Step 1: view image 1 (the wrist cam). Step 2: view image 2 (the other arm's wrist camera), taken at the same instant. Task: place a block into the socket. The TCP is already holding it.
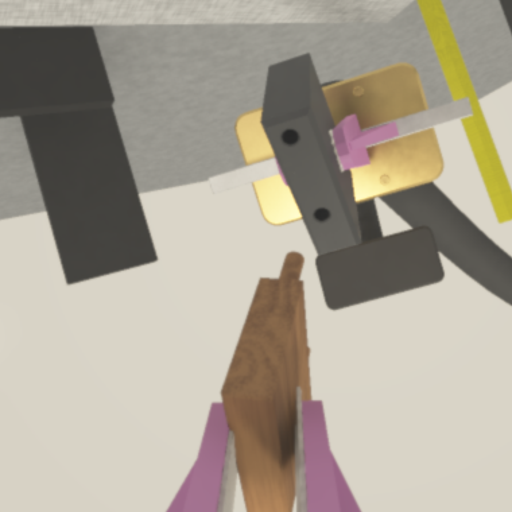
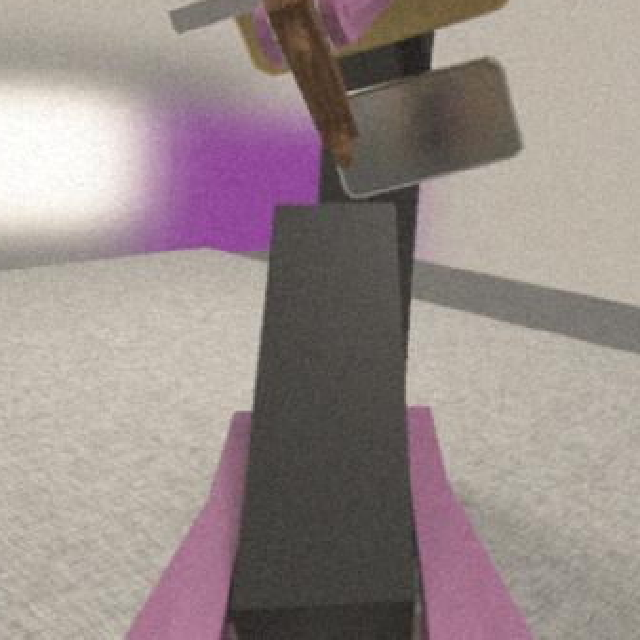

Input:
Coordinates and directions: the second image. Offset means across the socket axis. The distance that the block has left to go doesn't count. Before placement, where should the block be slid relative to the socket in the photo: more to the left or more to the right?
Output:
It should be slid more to the right.

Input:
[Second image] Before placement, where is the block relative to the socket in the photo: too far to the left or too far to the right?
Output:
It's too far to the left.

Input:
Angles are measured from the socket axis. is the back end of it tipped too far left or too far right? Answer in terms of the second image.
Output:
left

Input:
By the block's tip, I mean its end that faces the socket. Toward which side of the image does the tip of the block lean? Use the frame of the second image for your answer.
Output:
Right

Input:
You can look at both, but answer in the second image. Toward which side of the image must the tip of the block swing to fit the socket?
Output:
Left

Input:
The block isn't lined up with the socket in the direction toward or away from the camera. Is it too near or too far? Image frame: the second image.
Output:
Too near

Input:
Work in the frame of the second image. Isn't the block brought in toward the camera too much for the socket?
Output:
Yes

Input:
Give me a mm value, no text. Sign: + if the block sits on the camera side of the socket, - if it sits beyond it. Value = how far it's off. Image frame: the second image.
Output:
1.0
